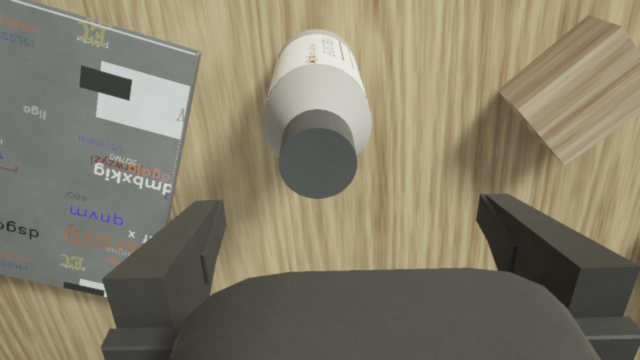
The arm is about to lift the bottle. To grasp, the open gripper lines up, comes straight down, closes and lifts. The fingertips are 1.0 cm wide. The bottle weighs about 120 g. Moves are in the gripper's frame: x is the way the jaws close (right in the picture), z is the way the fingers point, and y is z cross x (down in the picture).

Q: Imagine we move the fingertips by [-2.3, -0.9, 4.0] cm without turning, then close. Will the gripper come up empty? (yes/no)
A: no
